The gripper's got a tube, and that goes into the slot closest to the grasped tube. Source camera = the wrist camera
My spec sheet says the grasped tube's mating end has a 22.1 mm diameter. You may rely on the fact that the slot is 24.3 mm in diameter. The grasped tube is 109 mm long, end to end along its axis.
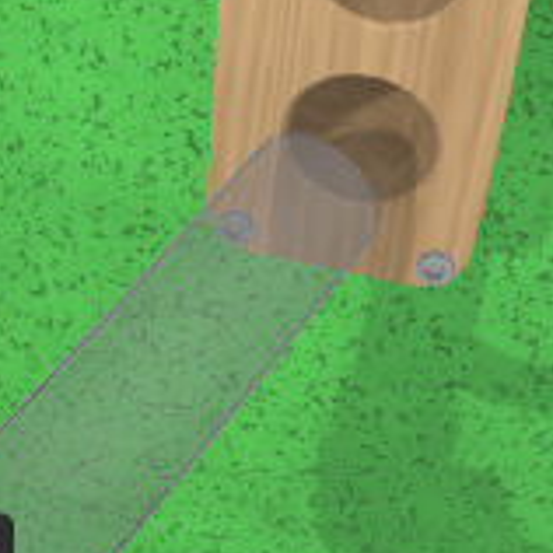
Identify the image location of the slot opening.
(360, 144)
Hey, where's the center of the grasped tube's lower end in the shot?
(319, 189)
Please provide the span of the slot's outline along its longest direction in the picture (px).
153
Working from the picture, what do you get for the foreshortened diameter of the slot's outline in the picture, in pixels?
124
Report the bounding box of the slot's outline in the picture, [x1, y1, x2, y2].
[285, 79, 436, 205]
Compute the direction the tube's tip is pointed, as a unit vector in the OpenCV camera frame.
[0.64, -0.63, 0.44]
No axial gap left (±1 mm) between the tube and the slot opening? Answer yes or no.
no
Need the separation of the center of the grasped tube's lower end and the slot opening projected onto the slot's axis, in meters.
0.0103
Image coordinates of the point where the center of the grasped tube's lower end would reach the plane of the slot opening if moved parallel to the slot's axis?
(329, 150)
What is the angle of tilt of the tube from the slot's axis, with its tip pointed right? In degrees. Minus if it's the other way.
19.2
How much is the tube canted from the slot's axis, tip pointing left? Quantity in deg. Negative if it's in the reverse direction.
-19.2
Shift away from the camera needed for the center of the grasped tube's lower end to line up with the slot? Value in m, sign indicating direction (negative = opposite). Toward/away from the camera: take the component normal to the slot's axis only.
-0.0027
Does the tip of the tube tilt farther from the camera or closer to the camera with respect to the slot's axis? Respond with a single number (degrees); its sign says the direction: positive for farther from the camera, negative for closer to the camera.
-9.5
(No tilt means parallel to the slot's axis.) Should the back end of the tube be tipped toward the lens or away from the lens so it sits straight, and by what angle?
Toward the lens, 9.5°
